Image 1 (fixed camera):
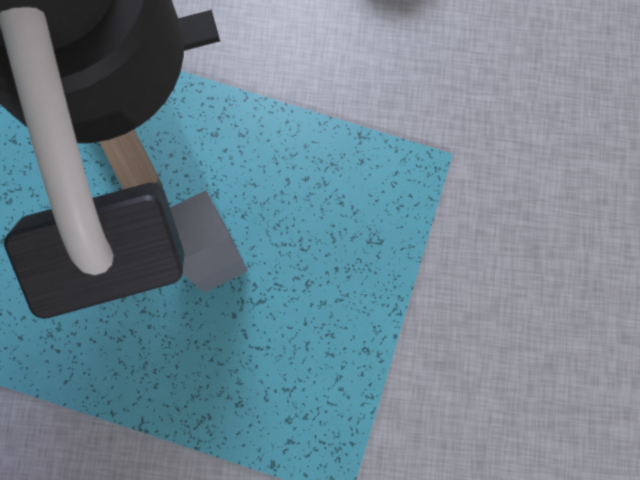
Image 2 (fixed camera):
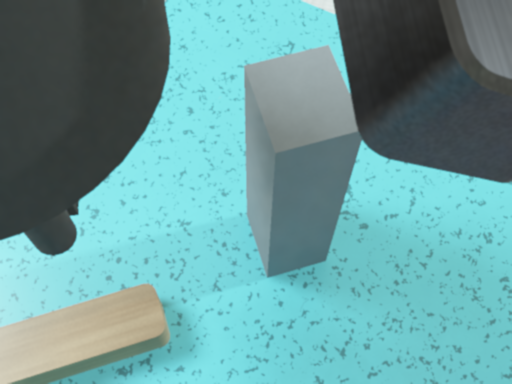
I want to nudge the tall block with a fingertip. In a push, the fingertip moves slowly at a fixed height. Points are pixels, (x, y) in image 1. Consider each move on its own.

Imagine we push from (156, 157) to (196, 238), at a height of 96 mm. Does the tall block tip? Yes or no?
Yes

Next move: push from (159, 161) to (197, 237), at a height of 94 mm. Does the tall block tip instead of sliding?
Yes
